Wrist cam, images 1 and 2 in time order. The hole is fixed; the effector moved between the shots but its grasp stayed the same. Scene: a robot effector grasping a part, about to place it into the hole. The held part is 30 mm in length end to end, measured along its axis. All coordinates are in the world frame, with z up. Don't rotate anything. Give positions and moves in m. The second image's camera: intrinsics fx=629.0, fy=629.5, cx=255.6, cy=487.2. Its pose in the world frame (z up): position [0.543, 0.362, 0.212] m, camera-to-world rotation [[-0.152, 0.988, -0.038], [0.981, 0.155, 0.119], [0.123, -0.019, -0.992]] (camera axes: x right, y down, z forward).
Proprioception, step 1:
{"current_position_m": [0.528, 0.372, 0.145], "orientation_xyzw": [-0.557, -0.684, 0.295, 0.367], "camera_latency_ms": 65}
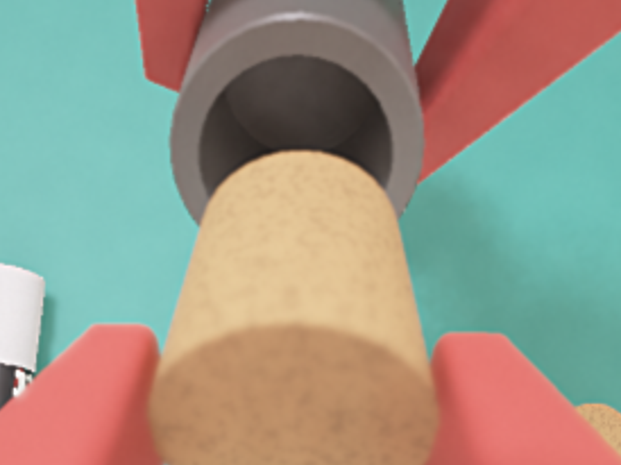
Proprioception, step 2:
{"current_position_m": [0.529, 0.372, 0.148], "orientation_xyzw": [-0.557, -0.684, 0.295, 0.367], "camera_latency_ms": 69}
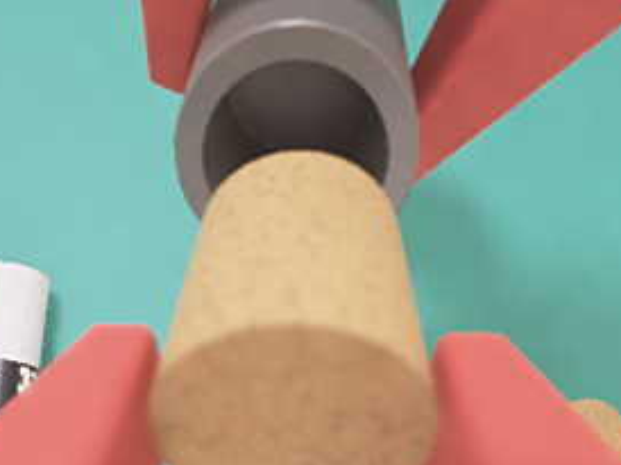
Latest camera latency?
69 ms
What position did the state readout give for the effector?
[0.529, 0.372, 0.148]
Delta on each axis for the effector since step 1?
[0.001, 0.000, 0.003]
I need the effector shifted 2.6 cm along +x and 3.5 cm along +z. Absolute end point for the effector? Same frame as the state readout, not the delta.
[0.555, 0.372, 0.183]
